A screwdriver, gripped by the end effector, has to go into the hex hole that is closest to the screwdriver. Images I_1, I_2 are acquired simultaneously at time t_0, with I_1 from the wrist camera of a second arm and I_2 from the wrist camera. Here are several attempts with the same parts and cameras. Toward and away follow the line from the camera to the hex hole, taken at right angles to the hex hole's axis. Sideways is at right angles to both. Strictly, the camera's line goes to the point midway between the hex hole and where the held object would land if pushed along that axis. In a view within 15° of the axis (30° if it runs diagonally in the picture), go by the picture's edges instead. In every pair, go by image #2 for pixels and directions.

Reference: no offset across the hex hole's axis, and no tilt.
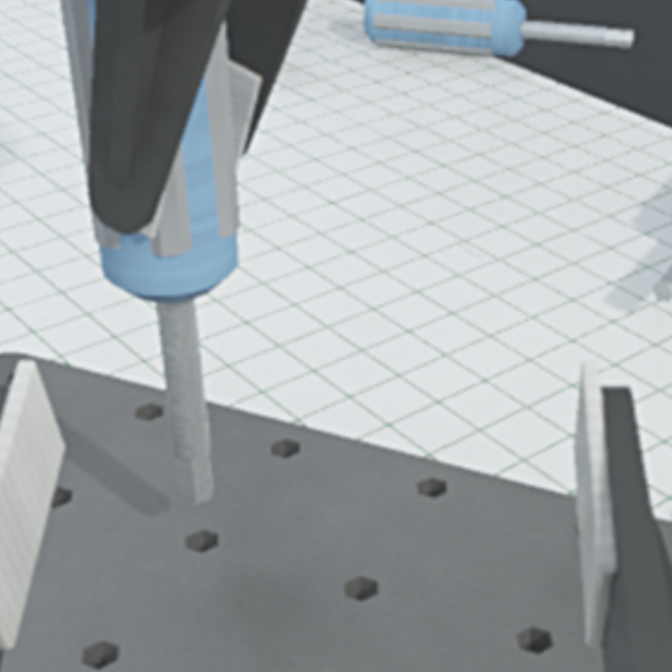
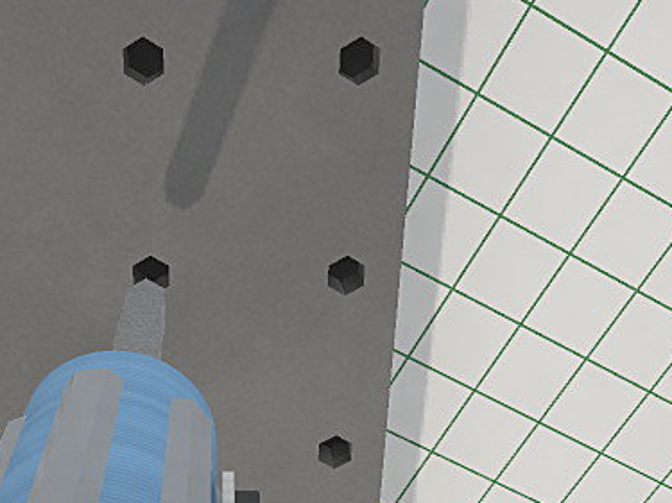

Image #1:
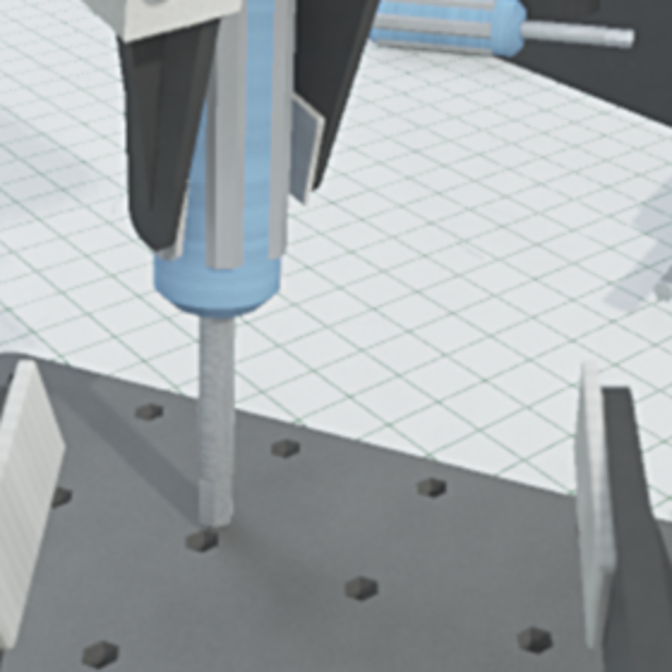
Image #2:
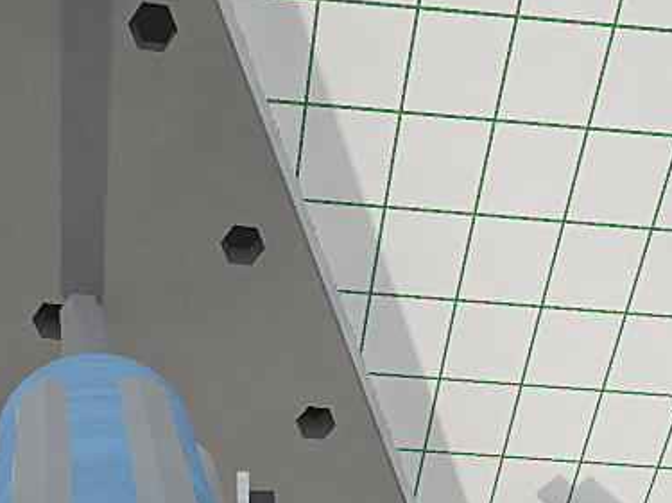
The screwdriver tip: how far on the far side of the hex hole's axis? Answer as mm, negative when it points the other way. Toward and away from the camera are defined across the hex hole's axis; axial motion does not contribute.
-3.5
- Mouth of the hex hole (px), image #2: x=53, y=321
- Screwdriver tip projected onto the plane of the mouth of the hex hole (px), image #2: x=82, y=308

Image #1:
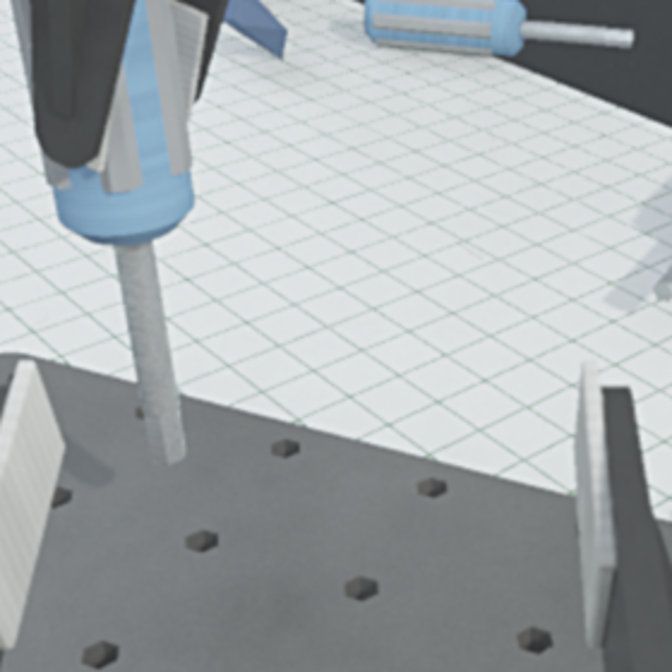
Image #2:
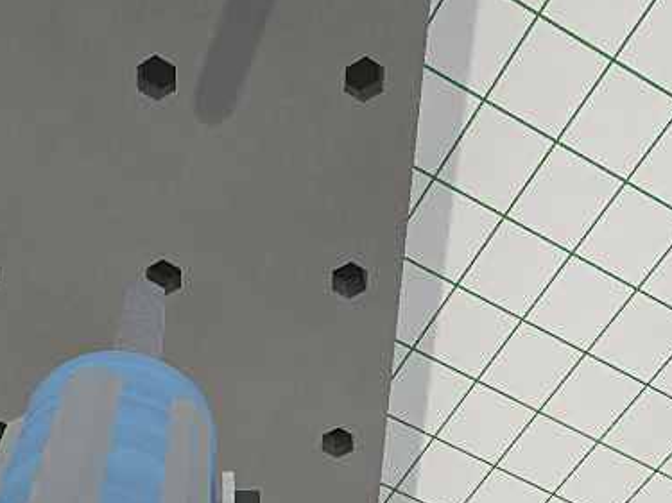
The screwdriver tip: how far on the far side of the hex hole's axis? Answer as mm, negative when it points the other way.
-3.9
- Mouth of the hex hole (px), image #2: x=163, y=278
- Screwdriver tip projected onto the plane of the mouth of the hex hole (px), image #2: x=157, y=253

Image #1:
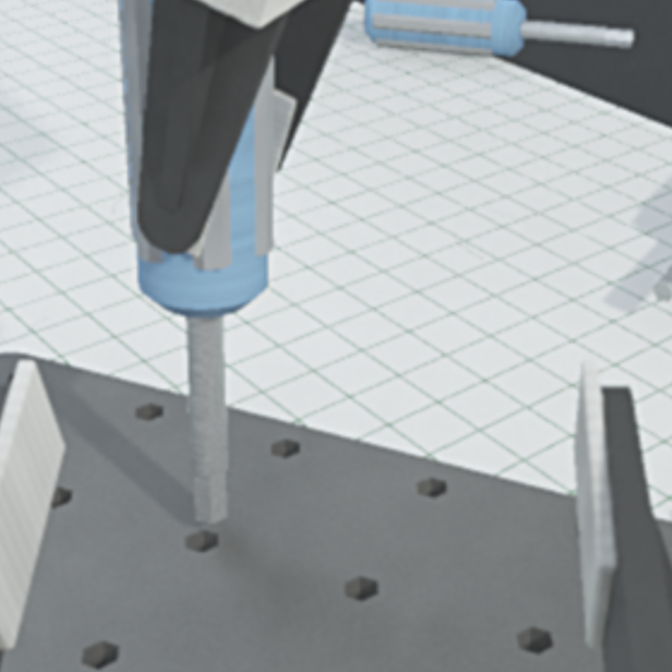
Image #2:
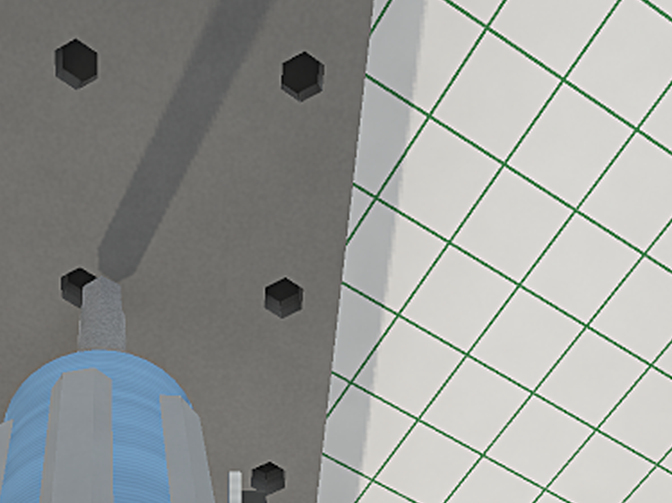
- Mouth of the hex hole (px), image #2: x=80, y=288
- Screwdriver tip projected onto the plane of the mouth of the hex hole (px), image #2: x=104, y=288

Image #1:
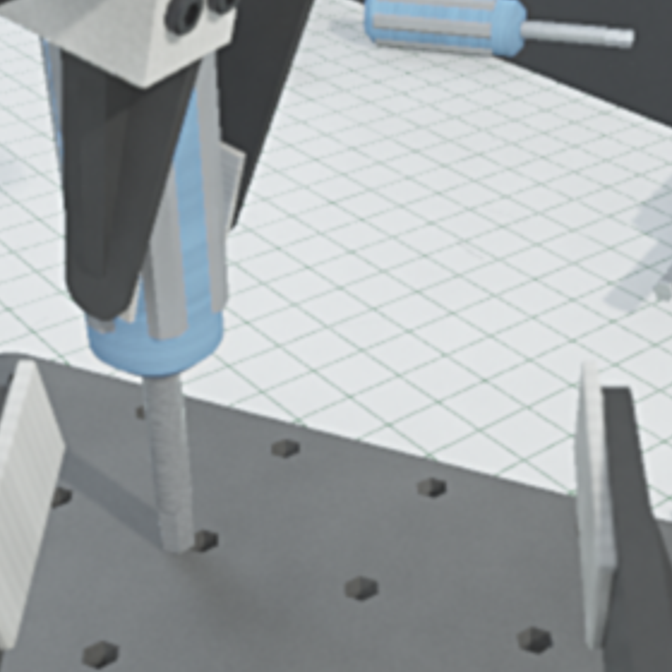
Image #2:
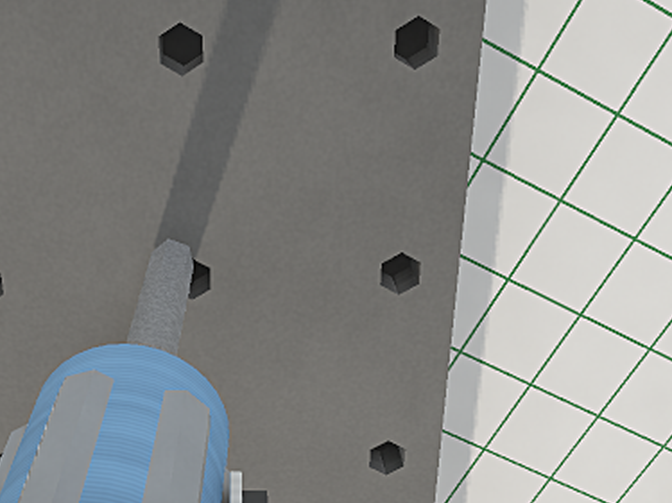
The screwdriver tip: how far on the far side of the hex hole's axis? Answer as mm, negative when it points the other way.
-3.0
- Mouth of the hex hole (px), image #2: x=191, y=279
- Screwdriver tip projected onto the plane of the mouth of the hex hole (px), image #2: x=173, y=257
